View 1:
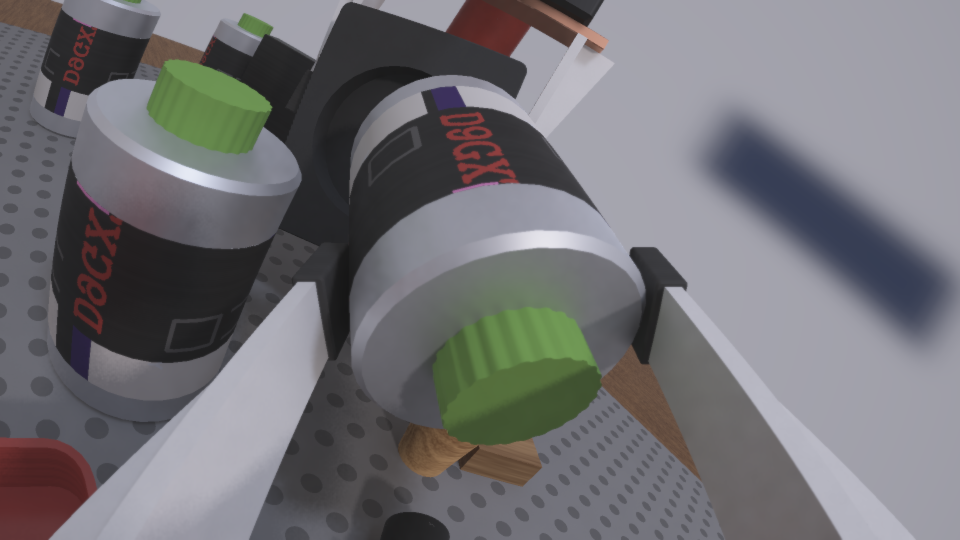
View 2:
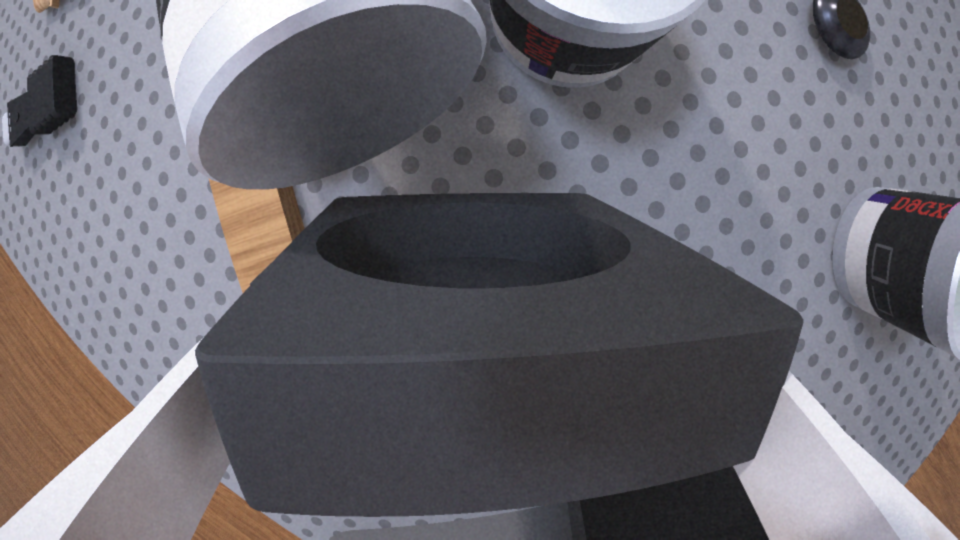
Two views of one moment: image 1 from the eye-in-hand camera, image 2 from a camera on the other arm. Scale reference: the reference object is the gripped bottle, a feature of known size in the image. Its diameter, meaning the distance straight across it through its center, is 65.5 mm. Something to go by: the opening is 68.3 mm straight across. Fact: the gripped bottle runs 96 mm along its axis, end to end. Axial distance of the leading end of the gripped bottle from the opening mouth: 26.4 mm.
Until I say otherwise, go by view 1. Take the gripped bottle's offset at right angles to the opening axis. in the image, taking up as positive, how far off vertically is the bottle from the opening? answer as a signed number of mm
-8.0 mm

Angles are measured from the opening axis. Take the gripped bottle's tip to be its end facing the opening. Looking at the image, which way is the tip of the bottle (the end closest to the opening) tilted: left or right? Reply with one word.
left

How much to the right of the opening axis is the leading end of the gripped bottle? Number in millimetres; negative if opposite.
25.2

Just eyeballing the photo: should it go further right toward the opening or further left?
It should go further left.

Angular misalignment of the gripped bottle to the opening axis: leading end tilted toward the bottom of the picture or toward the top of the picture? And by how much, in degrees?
31 degrees up

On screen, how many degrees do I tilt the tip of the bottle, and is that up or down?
31°, down

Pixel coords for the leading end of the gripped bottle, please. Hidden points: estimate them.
[444, 162]

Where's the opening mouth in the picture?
[389, 146]

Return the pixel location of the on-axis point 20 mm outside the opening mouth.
[378, 142]

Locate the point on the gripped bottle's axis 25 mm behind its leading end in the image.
[457, 202]

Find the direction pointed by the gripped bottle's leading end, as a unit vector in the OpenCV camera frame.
[-0.21, -0.66, 0.72]

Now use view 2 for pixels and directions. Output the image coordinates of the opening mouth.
[473, 231]

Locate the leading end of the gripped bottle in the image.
[346, 112]

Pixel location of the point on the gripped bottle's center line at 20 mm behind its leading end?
[315, 42]

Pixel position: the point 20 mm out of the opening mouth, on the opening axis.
[474, 139]

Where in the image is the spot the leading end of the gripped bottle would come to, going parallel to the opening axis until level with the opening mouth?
[352, 237]

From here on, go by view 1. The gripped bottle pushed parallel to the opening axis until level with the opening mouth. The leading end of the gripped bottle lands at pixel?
[450, 164]

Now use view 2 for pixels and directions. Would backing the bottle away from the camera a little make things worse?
No

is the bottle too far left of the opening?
yes

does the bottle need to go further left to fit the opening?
no
